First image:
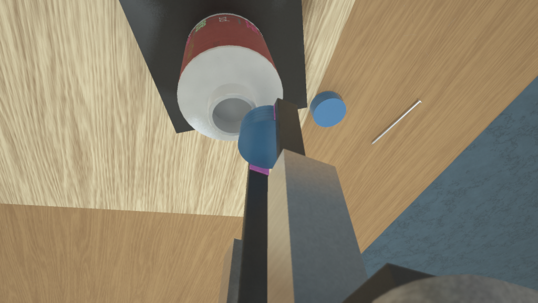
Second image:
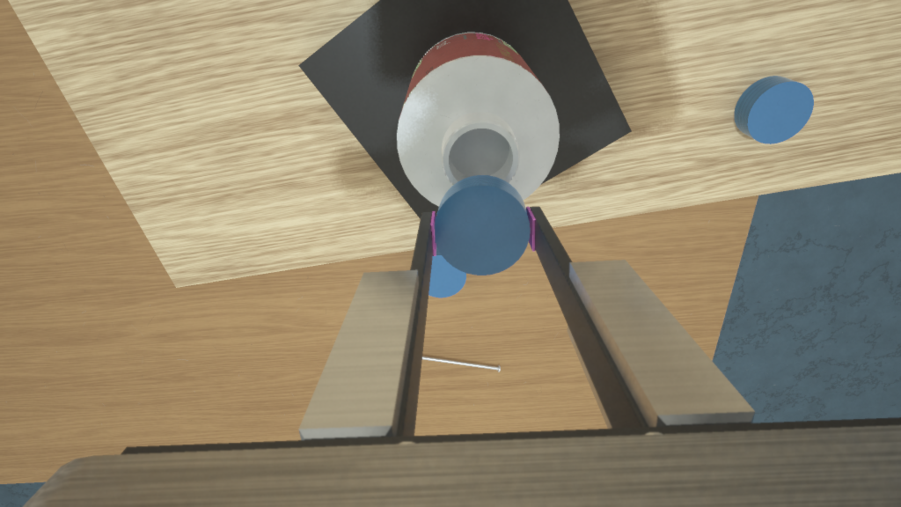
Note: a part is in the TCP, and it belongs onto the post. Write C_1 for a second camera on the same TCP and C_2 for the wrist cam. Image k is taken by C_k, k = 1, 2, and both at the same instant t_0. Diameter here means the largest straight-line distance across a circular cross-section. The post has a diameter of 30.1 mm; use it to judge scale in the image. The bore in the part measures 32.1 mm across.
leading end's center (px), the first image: [269, 130]
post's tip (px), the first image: [233, 116]
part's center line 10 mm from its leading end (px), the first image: [268, 140]
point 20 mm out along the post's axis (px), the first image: [235, 136]
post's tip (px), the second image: [480, 160]
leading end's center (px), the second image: [481, 218]
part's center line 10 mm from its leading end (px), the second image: [481, 227]
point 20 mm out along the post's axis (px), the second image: [484, 180]
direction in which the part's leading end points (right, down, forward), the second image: [0.07, -0.39, 0.92]
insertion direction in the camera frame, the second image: [0.00, -0.52, 0.86]
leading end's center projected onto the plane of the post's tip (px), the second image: [481, 213]
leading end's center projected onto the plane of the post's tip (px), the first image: [268, 126]
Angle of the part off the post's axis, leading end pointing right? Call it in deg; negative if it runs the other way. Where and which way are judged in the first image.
9
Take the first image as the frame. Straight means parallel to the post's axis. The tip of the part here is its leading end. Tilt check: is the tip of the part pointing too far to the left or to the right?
right
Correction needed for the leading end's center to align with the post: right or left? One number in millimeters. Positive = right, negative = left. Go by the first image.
-20
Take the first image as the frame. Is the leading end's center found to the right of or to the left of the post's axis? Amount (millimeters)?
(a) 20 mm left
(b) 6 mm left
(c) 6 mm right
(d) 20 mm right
d
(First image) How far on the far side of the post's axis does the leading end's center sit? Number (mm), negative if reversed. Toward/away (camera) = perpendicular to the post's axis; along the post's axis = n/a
12
